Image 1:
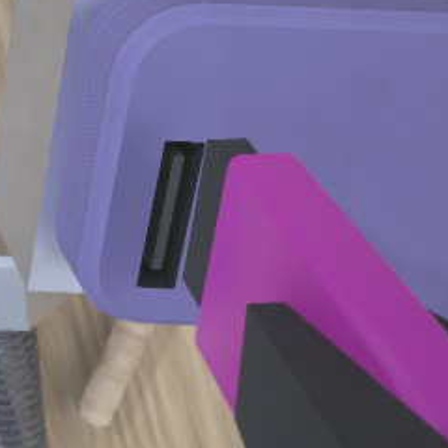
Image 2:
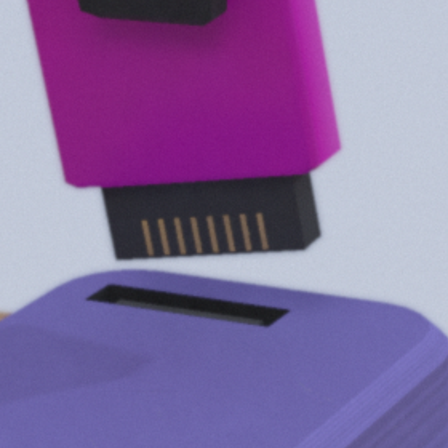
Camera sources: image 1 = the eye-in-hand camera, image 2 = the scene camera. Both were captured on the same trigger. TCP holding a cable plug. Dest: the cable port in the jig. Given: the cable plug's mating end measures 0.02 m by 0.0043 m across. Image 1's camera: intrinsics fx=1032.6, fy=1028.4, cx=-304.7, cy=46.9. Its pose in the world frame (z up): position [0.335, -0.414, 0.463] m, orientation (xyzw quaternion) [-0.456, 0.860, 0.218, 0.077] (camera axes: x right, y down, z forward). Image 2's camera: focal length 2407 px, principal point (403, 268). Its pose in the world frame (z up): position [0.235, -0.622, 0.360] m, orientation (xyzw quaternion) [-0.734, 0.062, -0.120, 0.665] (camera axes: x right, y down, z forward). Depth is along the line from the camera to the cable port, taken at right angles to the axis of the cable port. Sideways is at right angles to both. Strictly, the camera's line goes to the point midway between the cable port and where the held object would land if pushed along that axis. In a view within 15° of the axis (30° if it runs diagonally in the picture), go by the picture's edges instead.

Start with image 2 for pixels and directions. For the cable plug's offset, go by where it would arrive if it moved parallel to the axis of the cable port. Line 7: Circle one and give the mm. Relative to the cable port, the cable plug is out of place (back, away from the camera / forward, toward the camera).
Forward, toward the camera, 3.6 mm
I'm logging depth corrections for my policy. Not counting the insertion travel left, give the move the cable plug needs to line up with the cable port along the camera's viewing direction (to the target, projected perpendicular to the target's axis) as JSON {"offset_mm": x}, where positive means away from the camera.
{"offset_mm": 3.6}
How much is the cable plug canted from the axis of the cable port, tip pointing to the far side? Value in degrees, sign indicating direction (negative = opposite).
-4
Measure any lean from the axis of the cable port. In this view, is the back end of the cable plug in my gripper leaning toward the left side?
Yes
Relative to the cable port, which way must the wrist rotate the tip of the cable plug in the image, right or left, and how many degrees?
Left, 7 degrees
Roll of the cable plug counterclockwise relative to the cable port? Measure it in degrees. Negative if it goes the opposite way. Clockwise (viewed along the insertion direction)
+6
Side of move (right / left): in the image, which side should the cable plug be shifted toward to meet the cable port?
Left
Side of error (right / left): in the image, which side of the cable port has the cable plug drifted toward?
Right
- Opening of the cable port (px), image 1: (170, 216)
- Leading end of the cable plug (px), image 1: (212, 209)
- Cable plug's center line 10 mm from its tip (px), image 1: (249, 265)
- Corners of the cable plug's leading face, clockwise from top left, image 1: (206, 138), (245, 136), (217, 276), (181, 277)
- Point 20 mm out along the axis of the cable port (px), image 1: (243, 308)
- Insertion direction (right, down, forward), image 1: [0.04, -0.33, 0.94]
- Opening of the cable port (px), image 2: (186, 304)
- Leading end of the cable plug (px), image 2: (218, 249)
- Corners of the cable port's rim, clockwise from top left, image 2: (83, 299), (109, 283), (292, 309), (268, 327)
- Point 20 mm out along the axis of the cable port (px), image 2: (173, 107)
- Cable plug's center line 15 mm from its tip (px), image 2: (188, 98)
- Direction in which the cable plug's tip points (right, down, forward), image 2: [0.16, 0.94, 0.29]
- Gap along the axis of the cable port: 6.8 mm
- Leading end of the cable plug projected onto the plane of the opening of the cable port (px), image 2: (222, 315)
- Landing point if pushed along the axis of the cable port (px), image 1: (188, 183)
